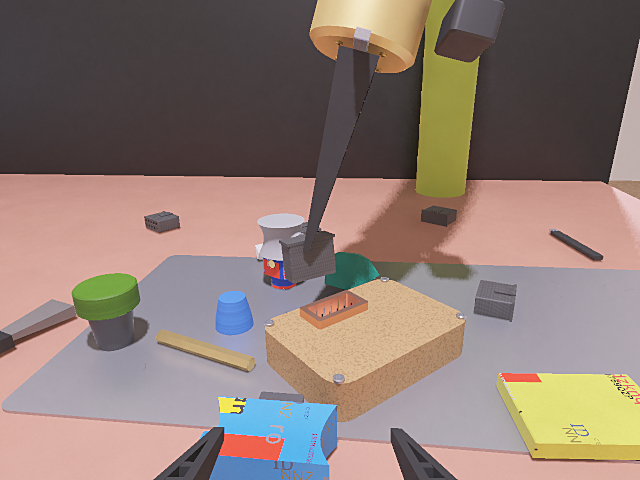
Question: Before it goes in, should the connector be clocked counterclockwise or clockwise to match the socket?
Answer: counterclockwise
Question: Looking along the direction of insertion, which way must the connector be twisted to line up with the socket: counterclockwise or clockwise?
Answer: counterclockwise
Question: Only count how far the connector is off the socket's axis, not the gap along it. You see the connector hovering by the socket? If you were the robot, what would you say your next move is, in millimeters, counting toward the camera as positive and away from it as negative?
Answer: +19 mm
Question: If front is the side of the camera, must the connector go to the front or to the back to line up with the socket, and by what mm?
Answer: To the front, 19 mm.
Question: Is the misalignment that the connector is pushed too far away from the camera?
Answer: Yes
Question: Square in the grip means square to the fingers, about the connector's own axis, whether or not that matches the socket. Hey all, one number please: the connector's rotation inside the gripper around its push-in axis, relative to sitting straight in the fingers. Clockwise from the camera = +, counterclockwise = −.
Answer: -29°
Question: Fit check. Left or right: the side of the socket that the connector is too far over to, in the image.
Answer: Left
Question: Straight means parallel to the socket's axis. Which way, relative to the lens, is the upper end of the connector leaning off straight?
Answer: Away from the lens
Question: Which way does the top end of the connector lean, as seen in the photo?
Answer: Left
